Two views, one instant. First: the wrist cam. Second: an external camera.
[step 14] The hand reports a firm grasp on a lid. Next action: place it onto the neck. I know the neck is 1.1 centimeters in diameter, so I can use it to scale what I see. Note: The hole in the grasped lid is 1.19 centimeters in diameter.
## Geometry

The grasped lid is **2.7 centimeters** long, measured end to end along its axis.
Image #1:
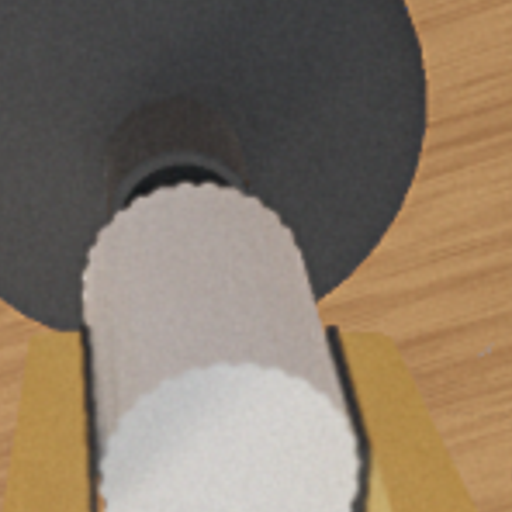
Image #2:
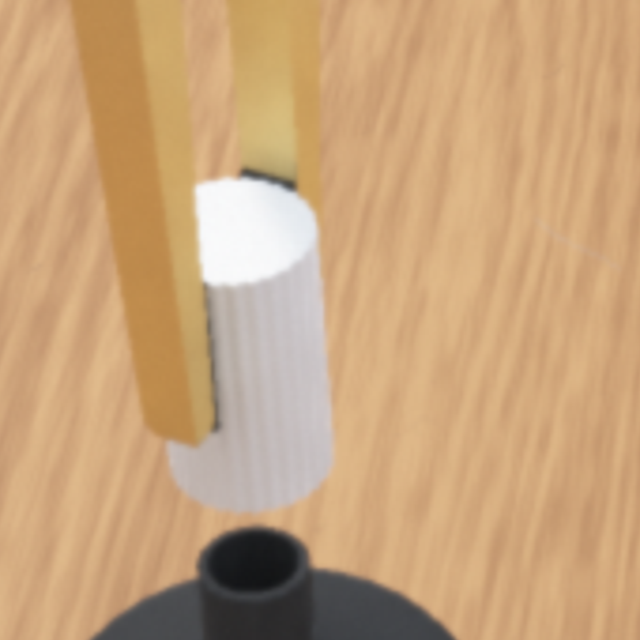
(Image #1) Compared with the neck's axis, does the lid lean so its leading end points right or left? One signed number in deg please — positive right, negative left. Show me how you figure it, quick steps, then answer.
Leading end at (193, 284)
20 mm back along its center line: (219, 421)
If it were straight, that would be at (215, 421)
The difference has a component of 3.4 px right
At about 16.07 px/mm, that's 3.4 / 16.07 = 0.2 mm
Its back end leans asin(0.2 / 20) = 1° that way, so its leading end points left
=> -1
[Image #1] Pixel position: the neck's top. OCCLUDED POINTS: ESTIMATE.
(181, 219)
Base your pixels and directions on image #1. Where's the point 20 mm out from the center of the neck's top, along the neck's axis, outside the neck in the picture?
(201, 337)
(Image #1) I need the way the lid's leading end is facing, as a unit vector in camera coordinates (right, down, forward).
[0.01, -0.43, 0.90]
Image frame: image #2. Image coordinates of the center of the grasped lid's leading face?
(251, 458)
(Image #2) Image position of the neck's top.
(253, 561)
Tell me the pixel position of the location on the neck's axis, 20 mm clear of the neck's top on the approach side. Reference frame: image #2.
(239, 401)
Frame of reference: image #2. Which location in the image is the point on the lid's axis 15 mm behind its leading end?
(240, 334)
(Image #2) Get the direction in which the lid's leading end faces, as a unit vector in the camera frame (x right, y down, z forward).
[0.04, 0.74, 0.67]
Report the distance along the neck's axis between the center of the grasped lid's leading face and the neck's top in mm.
13.3 mm
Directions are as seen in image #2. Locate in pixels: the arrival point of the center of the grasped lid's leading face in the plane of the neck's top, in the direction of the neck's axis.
(260, 563)
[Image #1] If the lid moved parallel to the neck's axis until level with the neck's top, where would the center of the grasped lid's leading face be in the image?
(181, 209)
